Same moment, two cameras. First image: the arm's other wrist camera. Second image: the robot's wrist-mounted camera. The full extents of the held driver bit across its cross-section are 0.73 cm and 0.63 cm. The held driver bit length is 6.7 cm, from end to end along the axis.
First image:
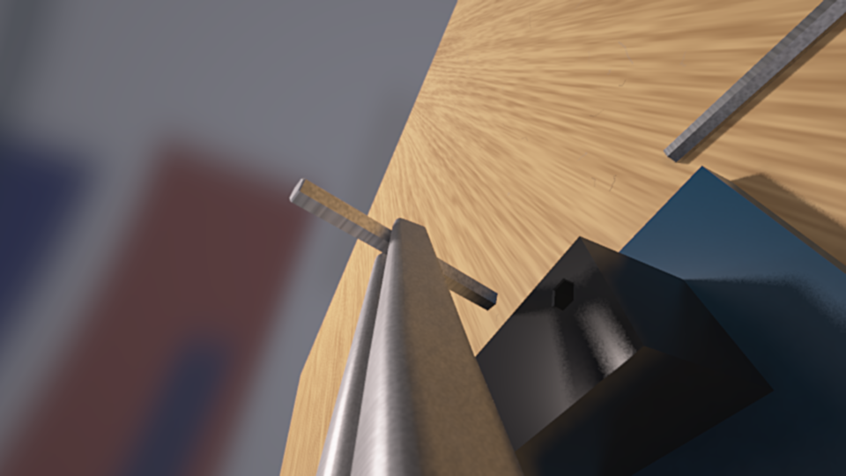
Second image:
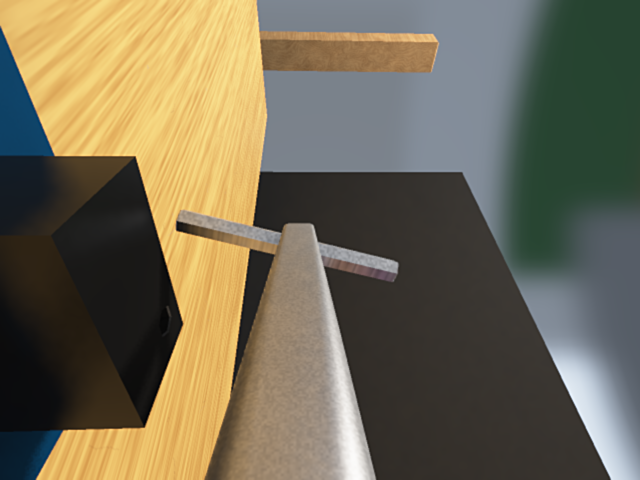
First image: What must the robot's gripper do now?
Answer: Tilt the held driver bit's tail end 9 degrees toward the bottom of the picture and 12 degrees further from the camera, pivoting on its tip. Move the held driver bit 8.1 mm toward the top of the picture and 28.1 mm nearer to the camera. Then slide it straight in.
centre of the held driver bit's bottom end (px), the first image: (490, 300)
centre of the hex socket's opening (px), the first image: (562, 294)
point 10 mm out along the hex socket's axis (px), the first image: (529, 282)
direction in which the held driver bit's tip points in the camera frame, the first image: [0.76, 0.47, 0.45]
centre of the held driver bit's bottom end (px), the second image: (179, 219)
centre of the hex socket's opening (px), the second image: (165, 320)
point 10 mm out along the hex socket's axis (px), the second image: (200, 320)
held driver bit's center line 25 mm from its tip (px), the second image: (263, 240)
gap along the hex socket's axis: 3.5 mm
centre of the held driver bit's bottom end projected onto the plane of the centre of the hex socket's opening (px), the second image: (166, 219)
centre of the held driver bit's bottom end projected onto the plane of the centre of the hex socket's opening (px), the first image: (500, 303)
